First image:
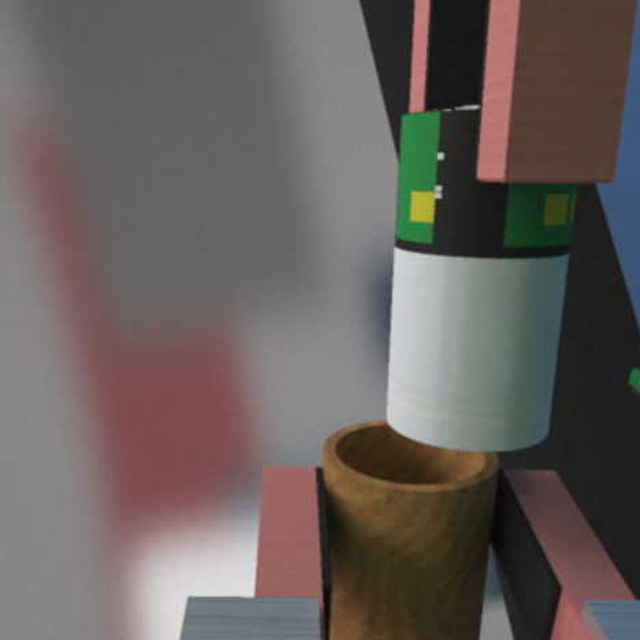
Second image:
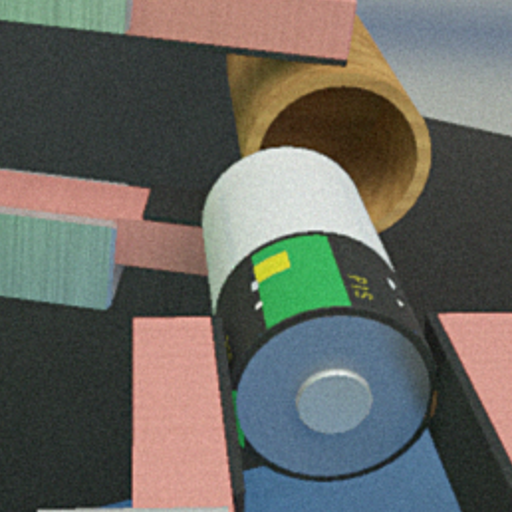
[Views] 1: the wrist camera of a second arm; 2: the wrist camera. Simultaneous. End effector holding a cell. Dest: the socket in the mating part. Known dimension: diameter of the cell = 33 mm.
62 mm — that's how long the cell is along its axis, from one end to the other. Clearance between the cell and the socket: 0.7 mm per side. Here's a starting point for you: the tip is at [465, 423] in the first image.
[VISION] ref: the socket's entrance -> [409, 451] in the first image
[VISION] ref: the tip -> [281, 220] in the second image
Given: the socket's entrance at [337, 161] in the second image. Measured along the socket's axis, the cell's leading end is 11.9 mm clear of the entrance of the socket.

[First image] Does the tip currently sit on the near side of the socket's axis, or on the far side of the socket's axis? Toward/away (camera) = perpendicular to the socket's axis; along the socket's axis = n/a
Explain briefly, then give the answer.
The first image: tip at [465, 423], socket at [409, 451]
The second image: tip at [281, 220], socket at [337, 161]
Let g be the gap along the axis, d the offset away from the first image's camera, and s the offset to the right in the first image
s ≈ 11.6 mm
In the first image it looks 6.8 mm out along the axis: 0.92 g + 0.4 d - 0.02 s = 6.8
In the second image it looks -14.9 mm across the axis (right is positive): 0.76 d - 0.65 s = -14.9
Solving: g = 11.9 mm, d = -9.7 mm
Answer: near side

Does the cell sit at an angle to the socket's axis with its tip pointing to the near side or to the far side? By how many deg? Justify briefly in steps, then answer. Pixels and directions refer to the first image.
Tip at [465, 423]
30 mm back along its center line: [477, 281]
If it were straight, that would be at [478, 281]
The difference has a component of 0.7 px to the far side
At about 0.88 px/mm, that's 0.7 / 0.88 = 0.8 mm
Its tail end leans asin(0.8 / 30) = 2° that way, so its tip points to the near side
Answer: near side, 2°

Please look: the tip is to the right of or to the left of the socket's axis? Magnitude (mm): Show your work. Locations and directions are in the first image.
Tip at [465, 423], socket at [409, 451]
Gap along the axis ≈ 11.9 mm
Pushed straight in, it lands at [460, 474]
Its miss has a component of 53.0 px right
Scale that way ≈ 4.56 px/mm
Offset = 53.0 / 4.56 = 11.6 mm
Answer: right, 11.6 mm
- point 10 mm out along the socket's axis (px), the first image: [412, 410]
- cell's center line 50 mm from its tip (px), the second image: [321, 358]
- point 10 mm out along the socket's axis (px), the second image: [344, 181]
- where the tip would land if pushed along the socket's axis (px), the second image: [276, 196]
